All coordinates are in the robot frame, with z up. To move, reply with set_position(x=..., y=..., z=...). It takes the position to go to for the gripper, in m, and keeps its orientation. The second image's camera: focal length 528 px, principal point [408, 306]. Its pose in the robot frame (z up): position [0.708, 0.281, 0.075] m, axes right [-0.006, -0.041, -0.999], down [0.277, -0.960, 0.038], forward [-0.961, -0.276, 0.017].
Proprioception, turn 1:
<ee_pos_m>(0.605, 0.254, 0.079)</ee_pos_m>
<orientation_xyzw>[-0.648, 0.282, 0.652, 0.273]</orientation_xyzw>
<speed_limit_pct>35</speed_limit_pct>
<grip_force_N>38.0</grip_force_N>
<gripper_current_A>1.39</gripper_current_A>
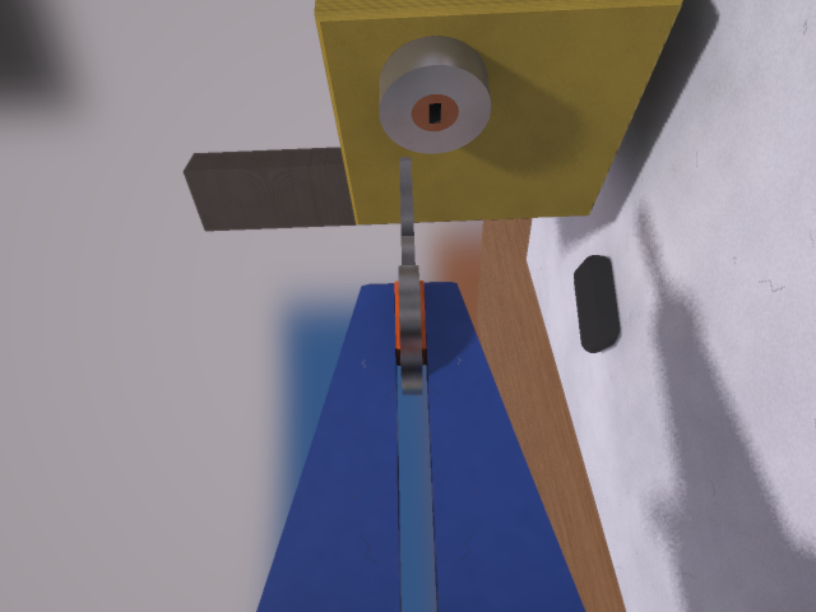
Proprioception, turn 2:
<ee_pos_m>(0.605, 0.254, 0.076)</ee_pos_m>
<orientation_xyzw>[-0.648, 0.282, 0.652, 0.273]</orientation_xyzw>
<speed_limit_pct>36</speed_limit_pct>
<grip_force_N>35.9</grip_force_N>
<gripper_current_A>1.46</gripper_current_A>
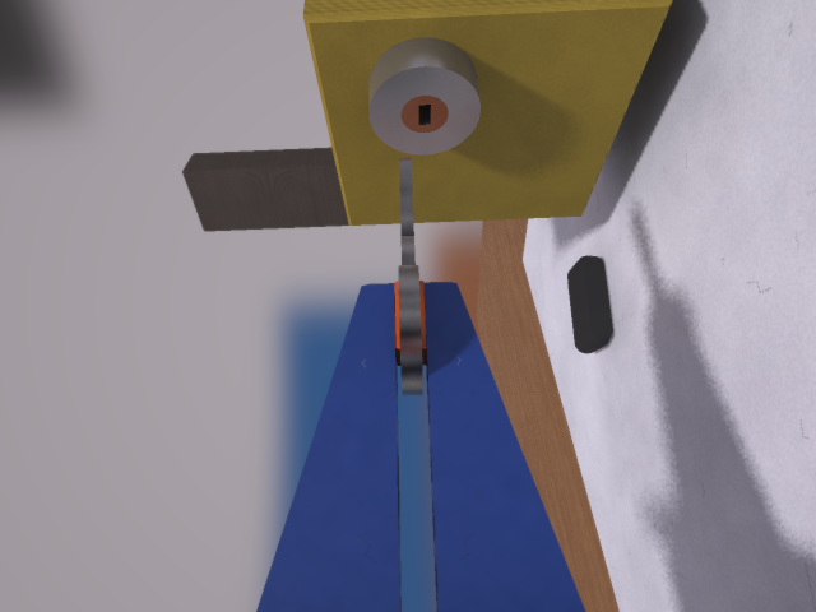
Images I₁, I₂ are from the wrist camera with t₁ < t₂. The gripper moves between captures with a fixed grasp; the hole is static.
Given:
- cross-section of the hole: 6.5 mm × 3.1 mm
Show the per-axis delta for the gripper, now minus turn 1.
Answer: (0.000, 0.000, -0.003)
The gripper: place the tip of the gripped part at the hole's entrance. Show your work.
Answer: Now at (0.605, 0.254, 0.076)
Move by (-0.017, 0.011, -0.005)
x: 0.605 - 0.017 = 0.588
y: 0.254 + 0.011 = 0.265
z: 0.076 - 0.005 = 0.071
=> set_position(x=0.588, y=0.265, z=0.071)
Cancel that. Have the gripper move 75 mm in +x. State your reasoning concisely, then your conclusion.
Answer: Now at (0.605, 0.254, 0.076)
Move by (0.075, 0.000, 0.000)
x: 0.605 + 0.075 = 0.680
y: 0.254 + 0.000 = 0.254
z: 0.076 + 0.000 = 0.076
=> set_position(x=0.680, y=0.254, z=0.076)
